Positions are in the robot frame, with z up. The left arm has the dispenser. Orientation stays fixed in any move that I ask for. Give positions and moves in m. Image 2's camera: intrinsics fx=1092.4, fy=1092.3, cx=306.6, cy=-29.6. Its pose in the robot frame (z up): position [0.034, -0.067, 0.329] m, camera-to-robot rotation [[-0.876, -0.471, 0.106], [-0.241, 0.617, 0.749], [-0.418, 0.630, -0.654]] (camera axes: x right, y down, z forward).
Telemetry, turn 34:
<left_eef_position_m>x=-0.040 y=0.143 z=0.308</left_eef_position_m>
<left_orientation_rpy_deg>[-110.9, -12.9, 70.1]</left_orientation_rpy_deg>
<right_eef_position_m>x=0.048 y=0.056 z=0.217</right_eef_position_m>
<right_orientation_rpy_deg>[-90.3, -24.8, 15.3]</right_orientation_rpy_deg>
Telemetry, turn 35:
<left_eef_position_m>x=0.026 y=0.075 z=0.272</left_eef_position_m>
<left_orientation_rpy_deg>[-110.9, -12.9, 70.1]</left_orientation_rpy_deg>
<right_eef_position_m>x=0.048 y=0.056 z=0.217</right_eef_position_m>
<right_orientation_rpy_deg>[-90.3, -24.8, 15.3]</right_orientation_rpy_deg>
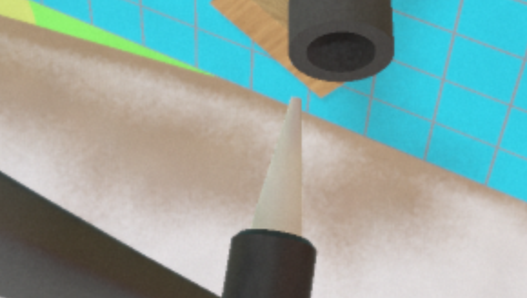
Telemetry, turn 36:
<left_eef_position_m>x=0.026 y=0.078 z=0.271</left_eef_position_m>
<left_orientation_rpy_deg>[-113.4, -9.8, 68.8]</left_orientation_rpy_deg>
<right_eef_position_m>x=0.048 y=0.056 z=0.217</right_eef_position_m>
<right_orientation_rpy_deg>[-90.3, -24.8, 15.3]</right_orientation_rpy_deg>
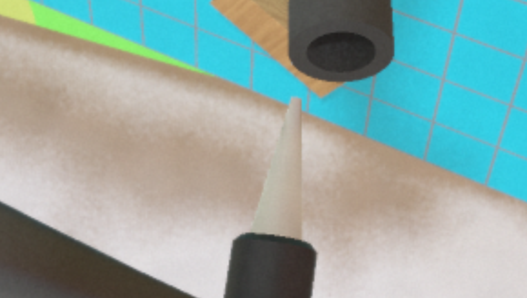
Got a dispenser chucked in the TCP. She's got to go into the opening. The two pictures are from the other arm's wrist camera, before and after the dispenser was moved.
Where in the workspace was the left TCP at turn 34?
x=-0.040 y=0.143 z=0.308
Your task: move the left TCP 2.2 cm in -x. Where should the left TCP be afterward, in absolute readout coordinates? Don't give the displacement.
x=0.004 y=0.078 z=0.271
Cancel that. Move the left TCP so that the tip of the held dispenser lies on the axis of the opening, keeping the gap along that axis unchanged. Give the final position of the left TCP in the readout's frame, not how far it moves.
x=0.022 y=0.069 z=0.269
